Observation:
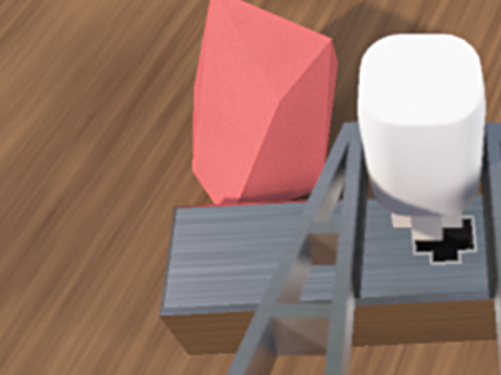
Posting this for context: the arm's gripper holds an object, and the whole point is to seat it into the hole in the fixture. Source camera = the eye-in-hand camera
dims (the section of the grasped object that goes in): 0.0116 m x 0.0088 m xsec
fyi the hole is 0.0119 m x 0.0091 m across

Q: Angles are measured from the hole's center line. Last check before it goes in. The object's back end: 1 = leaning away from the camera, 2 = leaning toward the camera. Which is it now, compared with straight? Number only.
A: 2

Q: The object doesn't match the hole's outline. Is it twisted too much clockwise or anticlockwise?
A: clockwise

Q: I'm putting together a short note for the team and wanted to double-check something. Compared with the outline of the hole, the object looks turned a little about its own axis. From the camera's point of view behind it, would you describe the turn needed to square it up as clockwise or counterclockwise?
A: Counterclockwise

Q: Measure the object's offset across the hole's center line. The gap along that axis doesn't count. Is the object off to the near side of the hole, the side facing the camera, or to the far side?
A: near

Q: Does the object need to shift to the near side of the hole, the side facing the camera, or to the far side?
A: far

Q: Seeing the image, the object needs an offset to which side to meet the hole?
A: The right
